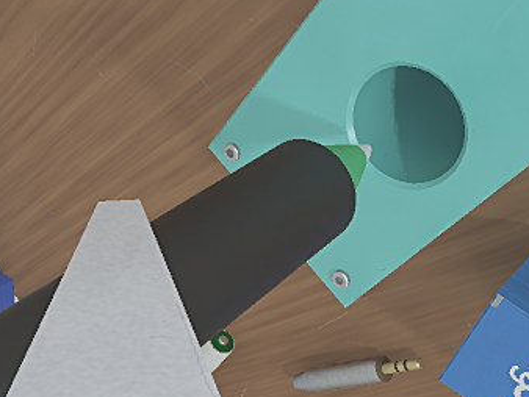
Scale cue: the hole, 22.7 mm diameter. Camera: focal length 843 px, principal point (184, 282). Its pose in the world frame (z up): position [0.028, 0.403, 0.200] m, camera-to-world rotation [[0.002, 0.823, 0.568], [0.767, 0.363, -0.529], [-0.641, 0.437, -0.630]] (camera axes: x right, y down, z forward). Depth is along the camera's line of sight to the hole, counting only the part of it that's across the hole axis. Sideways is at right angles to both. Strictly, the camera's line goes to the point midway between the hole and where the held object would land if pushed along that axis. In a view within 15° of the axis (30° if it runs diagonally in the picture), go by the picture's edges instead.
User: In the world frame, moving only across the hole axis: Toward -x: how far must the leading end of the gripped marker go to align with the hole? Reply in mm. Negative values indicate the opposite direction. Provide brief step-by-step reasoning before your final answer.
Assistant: Move toward the bottom of the picture ≈ 0.5 mm, along [0.69, 0.72, 0.00]
Move away from the viewer ≈ -4.1 mm, along [0.72, -0.69, 0.00]
x: 0.5 × 0.69 + -4.1 × 0.72 = -2.6 mm
=> 2.6
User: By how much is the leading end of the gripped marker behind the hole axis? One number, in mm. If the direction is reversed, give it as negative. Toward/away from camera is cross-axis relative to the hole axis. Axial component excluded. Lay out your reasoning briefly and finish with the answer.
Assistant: Leading end at (367, 149), hole at (403, 127)
Gap along the axis ≈ 7.2 mm
Pushed straight in, it lands at (386, 136)
Its miss has a component of 19.0 px away from the viewer
Scale that way ≈ 4.63 px/mm
Offset = 19.0 / 4.63 = 4.1 mm
=> 4.1
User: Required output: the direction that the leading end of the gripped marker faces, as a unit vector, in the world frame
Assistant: [0.03, -0.05, -1.00]
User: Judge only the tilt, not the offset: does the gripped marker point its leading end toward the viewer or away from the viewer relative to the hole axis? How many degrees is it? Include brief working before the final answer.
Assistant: If it were straight, the gripped marker would be seen about 36° from end-on
It's seen about 33° from end-on
Its tail end leans 36 - 33 = 3° toward the viewer, so its leading end points away from the viewer
=> Away, 3 degrees
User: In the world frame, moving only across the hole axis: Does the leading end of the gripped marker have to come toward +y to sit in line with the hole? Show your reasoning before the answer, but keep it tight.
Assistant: Move toward the bottom of the picture ≈ 0.5 mm, along [0.69, 0.72, 0.00]
Move away from the viewer ≈ -4.1 mm, along [0.72, -0.69, 0.00]
y: 0.5 × 0.72 + -4.1 × -0.69 = 3.2 mm
=> Yes
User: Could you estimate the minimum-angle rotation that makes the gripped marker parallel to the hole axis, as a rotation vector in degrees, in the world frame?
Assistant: [3, 2, 0]
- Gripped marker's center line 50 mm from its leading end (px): (208, 260)
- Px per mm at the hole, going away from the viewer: 4.7
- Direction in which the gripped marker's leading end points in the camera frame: [0.60, -0.43, 0.67]
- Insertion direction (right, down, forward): [0.64, -0.44, 0.63]
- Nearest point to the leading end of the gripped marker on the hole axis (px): (384, 140)
